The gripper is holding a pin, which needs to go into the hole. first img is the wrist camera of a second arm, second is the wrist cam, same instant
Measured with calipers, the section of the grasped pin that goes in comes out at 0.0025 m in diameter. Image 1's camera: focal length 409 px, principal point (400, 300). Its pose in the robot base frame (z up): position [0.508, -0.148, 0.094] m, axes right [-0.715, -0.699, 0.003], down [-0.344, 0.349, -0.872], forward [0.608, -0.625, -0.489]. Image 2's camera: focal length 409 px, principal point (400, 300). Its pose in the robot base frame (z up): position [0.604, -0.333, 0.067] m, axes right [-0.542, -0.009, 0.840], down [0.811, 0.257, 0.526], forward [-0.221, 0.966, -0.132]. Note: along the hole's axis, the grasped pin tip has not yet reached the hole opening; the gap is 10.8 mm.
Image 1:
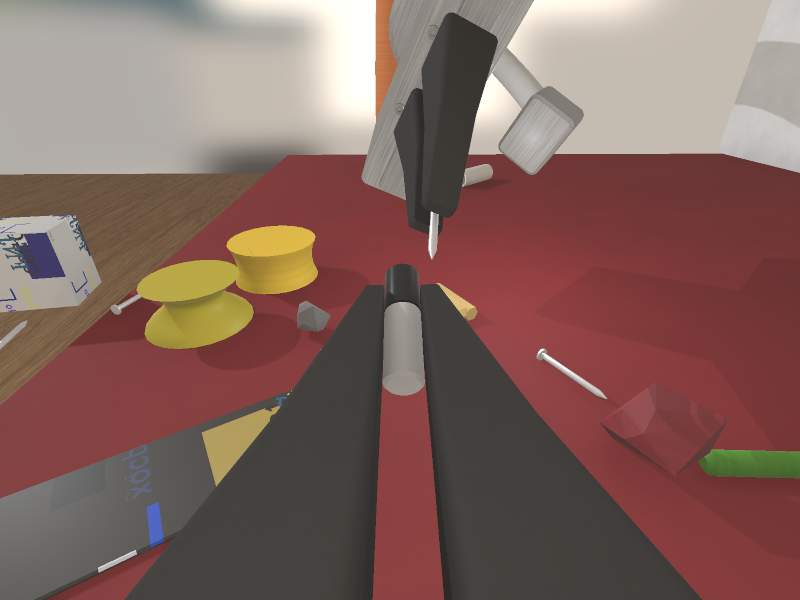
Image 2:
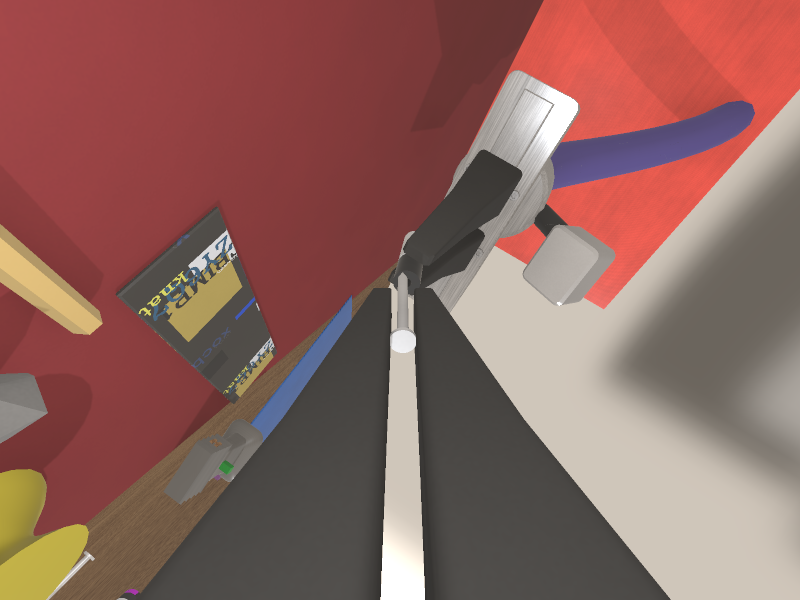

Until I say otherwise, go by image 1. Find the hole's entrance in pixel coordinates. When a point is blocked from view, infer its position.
(401, 276)

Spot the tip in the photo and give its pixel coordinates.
(431, 258)

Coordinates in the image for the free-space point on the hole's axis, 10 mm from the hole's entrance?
(401, 250)

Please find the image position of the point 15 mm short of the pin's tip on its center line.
(434, 223)

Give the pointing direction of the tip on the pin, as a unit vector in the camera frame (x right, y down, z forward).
[-0.09, 0.77, -0.63]

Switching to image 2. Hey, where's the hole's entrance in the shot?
(406, 282)

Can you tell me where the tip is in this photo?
(402, 273)

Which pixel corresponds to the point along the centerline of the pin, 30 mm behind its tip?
(402, 334)

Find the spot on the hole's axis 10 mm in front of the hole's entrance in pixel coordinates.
(402, 300)

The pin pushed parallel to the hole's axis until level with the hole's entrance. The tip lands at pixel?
(406, 255)

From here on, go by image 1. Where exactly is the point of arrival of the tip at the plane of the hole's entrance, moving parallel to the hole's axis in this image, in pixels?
(434, 286)

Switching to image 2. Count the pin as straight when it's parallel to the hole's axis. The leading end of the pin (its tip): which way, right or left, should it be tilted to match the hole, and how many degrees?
Right, 6°

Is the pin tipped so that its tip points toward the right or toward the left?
Its tip points toward the left.

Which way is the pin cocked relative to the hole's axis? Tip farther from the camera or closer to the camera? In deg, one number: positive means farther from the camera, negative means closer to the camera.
+5

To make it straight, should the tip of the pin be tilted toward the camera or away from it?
The tip should be tilted 5° toward the camera.

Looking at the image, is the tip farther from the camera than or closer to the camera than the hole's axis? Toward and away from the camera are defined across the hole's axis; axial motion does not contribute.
closer

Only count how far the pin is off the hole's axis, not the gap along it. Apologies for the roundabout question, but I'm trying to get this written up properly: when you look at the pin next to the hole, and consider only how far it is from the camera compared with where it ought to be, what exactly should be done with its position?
Move it farther from the camera

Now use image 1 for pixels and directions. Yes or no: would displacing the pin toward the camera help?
Yes

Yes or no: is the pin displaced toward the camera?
No
